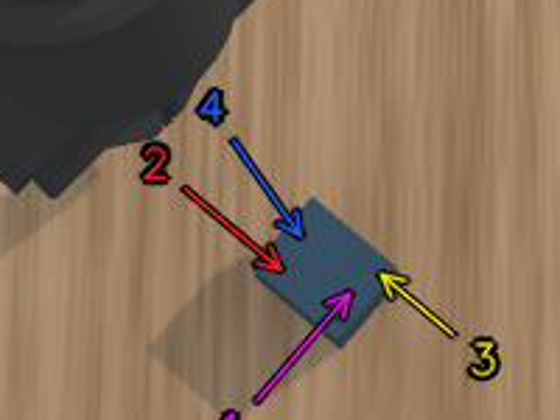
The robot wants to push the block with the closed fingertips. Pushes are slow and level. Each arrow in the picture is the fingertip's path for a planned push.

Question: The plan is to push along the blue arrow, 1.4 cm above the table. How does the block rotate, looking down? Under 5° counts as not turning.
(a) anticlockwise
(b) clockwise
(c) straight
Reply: c
